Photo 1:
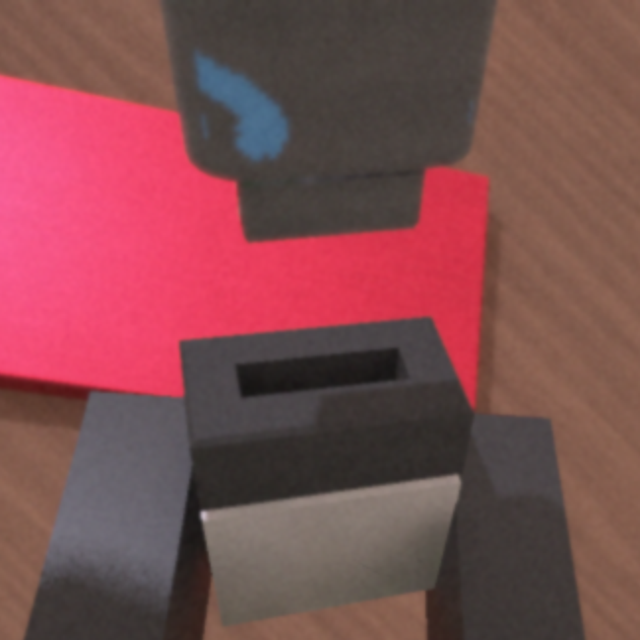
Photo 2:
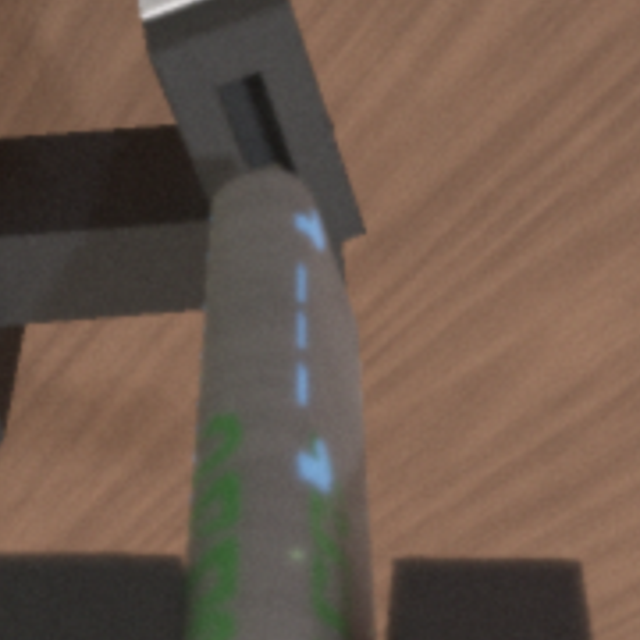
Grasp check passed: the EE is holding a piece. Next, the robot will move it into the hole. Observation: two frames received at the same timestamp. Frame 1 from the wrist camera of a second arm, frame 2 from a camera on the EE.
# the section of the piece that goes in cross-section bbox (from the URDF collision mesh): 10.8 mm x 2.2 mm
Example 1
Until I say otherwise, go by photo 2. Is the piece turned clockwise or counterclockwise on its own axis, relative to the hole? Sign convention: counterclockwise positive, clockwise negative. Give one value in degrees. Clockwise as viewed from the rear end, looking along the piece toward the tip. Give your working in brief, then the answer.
Across its tip, its midline runs from [274, 234] to [301, 226]
Matched to the hole, that would run from [274, 234] to [301, 226]
So it's rolled about 0°
Answer: 0
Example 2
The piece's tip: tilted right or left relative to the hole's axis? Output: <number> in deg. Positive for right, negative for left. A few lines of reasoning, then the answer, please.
Tip at [287, 230]
30 mm back along its center line: [287, 495]
If it were straight, that would be at [358, 485]
The difference has a component of 70.8 px left
At about 17.09 px/mm, that's 70.8 / 17.09 = 4.1 mm
Its rear end leans asin(4.1 / 30) = 8° that way, so its tip points right
Answer: 8
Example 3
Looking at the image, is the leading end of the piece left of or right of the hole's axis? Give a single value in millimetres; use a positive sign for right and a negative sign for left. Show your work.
Tip at [287, 230], hole at [264, 152]
Gap along the axis ≈ 11.7 mm
Pushed straight in, it lands at [267, 157]
Its miss has a component of 1.2 px right
Scale that way ≈ 12.72 px/mm
Offset = 1.2 / 12.72 = 0.1 mm
Answer: 0.1
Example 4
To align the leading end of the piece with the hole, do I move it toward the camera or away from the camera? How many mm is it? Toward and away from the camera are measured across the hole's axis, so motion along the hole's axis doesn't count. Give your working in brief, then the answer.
Photo 2: tip at [287, 230], hole at [264, 152]
Photo 1: tip at [330, 225], hole at [323, 371]
Let g be the gap along the axis, d the offset away from photo 2's camera, and s the offset to the right in photo 2
s ≈ 0.1 mm
In photo 2 it looks 5.6 mm out along the axis: 0.44 g + 0.9 d = 5.6
In photo 1 it looks 8.9 mm out along the axis: 0.75 g + 0.07 d + 0.65 s = 8.9
Solving: g = 11.7 mm, d = 0.5 mm
Answer: 0.5 mm toward
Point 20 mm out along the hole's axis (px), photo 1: [323, 85]
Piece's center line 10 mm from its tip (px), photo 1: [331, 63]
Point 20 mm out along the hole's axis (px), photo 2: [301, 285]
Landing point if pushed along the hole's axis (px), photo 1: [328, 370]
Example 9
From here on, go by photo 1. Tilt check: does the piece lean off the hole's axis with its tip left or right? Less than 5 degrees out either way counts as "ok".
ok
